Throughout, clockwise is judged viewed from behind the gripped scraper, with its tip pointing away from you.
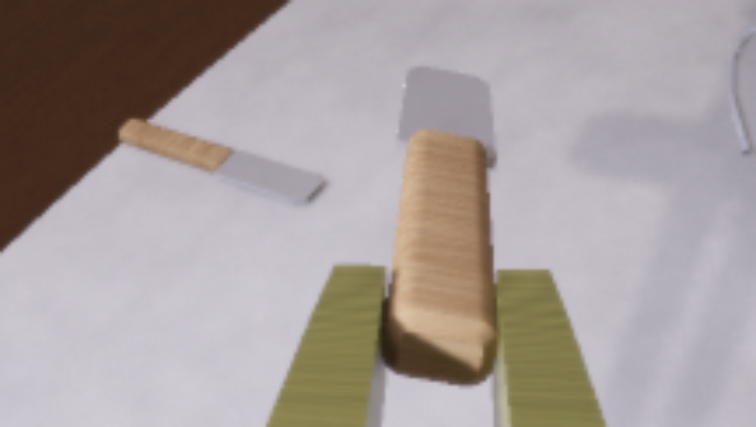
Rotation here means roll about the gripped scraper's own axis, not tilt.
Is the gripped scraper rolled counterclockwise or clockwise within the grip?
clockwise
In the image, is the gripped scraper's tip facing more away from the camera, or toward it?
away
